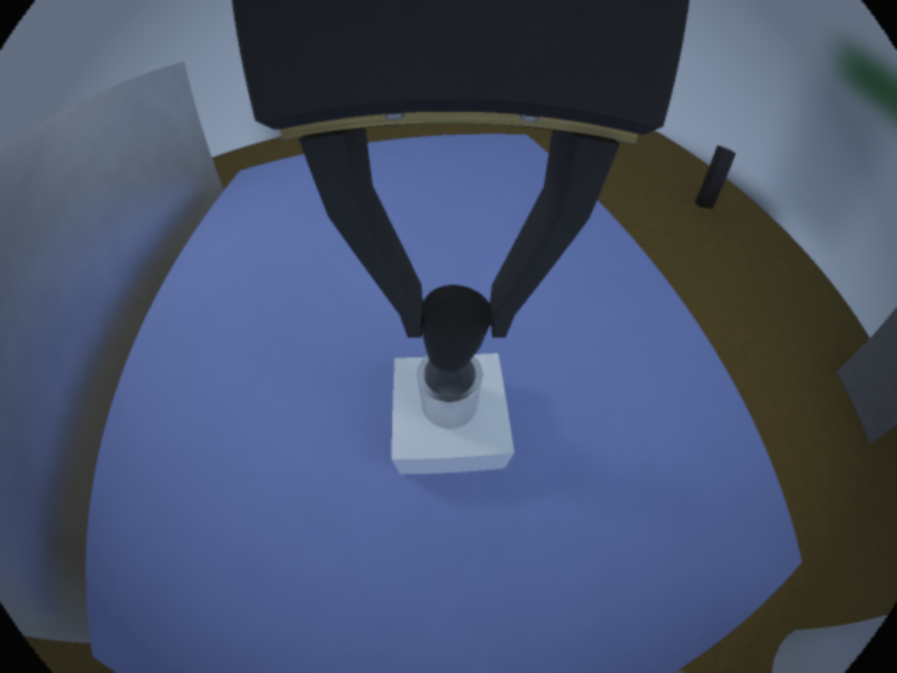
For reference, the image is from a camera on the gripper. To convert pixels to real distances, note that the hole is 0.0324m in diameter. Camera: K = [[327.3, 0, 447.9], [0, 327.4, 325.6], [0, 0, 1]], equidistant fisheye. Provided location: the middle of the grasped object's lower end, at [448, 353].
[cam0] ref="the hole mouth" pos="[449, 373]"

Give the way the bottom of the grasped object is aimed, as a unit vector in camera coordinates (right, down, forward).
[-0.11, 0.62, 0.77]
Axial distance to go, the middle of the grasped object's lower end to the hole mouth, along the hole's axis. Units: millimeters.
24.4 mm
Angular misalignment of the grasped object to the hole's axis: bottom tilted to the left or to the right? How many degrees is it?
7° left
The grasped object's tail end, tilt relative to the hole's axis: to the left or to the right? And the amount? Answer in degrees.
7° right
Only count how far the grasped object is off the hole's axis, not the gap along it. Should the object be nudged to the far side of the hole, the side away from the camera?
Yes
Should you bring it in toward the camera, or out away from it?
Out away from it
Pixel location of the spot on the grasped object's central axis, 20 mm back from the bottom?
[453, 331]
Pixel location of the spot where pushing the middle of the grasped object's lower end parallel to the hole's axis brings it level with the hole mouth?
[448, 375]
